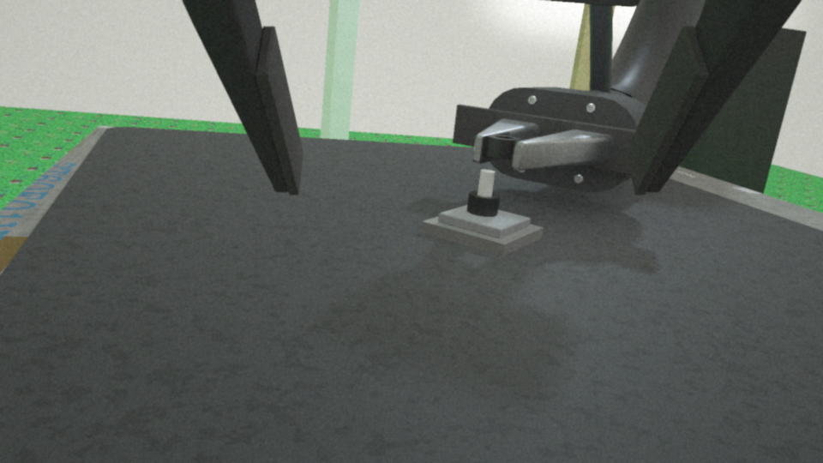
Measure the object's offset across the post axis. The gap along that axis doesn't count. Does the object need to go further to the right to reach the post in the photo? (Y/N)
N
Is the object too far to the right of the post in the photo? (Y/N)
Y
